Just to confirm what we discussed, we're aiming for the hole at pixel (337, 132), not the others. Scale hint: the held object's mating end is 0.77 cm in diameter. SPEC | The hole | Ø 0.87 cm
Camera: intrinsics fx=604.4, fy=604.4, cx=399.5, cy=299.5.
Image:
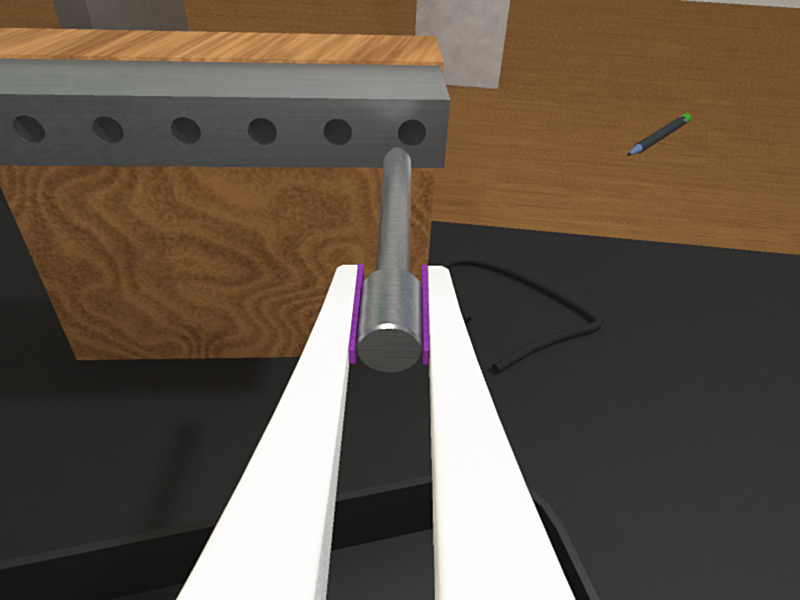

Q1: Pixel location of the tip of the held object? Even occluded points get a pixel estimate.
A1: (397, 154)
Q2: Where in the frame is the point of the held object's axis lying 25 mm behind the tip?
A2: (395, 199)
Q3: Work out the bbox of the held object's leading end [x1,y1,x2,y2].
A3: [389, 147, 405, 161]
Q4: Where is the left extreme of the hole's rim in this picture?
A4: (323, 132)
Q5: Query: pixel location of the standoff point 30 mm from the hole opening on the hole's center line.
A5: (334, 181)
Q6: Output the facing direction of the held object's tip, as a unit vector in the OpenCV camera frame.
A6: [0.02, -0.64, 0.77]
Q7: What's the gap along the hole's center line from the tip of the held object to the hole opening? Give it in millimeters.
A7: 13.4 mm
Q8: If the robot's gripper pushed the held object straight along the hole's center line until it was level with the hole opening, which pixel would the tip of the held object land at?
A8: (395, 134)
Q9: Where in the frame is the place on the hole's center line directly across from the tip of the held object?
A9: (336, 152)
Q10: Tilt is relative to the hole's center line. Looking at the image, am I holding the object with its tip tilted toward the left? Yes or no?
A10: No
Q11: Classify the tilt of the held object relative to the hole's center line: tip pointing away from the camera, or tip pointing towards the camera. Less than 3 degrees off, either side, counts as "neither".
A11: neither
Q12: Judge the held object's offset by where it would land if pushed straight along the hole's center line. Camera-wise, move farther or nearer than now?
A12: Nearer
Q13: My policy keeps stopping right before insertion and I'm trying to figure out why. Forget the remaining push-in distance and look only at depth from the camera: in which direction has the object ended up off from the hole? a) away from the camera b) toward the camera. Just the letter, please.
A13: a
